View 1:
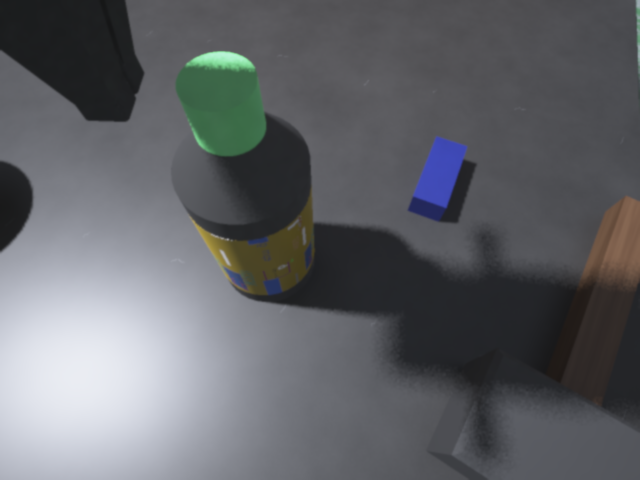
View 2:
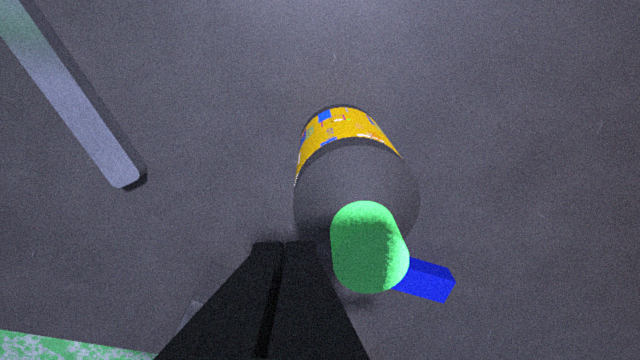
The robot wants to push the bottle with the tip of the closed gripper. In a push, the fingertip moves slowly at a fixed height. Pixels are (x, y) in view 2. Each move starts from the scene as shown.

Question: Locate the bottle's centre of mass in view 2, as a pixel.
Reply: (348, 174)

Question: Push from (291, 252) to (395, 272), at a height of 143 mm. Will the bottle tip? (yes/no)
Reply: yes

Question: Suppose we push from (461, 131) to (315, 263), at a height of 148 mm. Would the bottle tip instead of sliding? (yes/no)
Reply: yes
